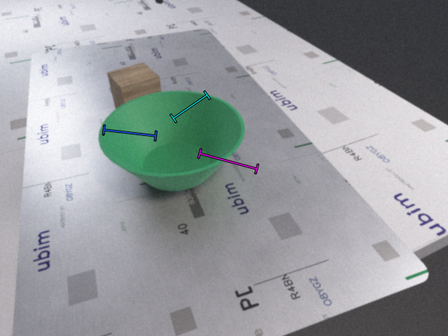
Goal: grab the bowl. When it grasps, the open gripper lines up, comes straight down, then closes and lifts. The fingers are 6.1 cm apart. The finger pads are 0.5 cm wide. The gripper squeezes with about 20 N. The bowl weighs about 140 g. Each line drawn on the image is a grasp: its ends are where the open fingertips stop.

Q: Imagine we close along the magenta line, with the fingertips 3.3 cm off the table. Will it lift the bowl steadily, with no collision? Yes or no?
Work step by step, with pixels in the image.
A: Open fingertips: (199, 153) and (256, 168)
Way in: clear.
The fingers overlap it by 1.9 cm from their tips.
Width at the pads: 1.5 cm
Once gripped, the pads press on it about 20° from head-on.
Weight: about 140 g
Center of mass: (174, 149), 6.6 cm horizontally from the middle of where it's gripped
That's more twist than the pads can resist.
Answer: No
